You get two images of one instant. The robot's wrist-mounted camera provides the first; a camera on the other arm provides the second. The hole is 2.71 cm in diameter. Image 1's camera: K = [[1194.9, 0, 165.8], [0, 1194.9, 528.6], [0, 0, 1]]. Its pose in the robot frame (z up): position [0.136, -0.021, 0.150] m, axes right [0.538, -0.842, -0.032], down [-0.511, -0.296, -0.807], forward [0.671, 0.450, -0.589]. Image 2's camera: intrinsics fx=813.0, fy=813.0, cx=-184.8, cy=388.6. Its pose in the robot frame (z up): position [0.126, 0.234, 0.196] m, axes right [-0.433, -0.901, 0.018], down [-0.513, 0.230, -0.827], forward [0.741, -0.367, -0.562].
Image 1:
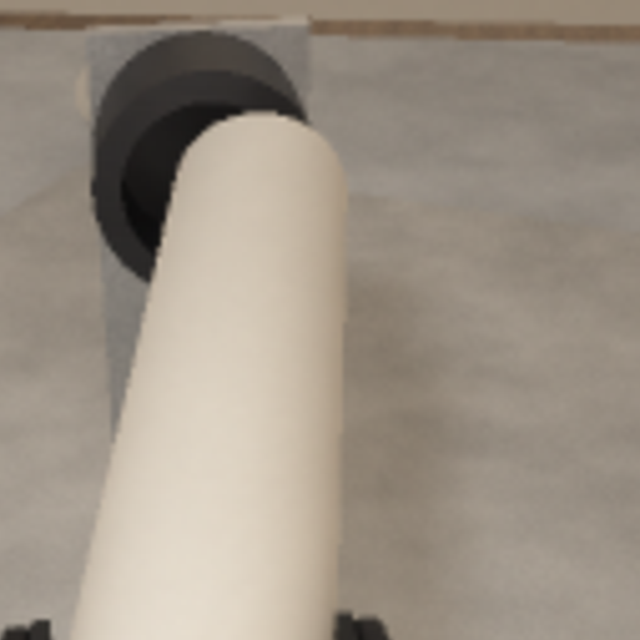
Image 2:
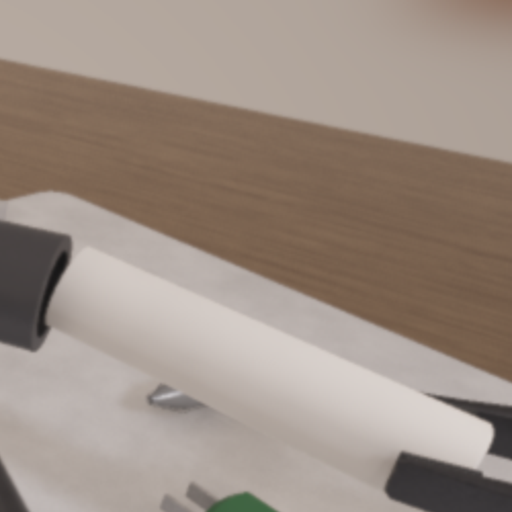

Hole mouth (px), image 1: [208, 190]
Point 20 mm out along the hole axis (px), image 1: [216, 241]
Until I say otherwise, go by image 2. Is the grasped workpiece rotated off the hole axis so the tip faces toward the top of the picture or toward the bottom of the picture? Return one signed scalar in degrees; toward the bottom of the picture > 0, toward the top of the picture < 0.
-11.3
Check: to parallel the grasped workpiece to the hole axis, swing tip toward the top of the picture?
No
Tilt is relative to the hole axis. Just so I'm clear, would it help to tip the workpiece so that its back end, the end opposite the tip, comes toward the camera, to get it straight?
No
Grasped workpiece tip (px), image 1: [260, 195]
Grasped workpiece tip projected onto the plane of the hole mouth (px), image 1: [258, 188]
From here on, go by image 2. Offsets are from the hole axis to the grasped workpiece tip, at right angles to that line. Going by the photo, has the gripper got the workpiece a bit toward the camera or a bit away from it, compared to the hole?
A bit away from the camera, 7 mm.
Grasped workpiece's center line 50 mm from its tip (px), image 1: [234, 396]
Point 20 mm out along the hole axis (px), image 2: [120, 311]
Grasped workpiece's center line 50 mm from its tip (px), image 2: [229, 362]
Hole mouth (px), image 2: [52, 294]
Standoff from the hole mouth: 0.3 cm
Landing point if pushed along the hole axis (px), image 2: [59, 284]
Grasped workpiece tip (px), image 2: [69, 286]
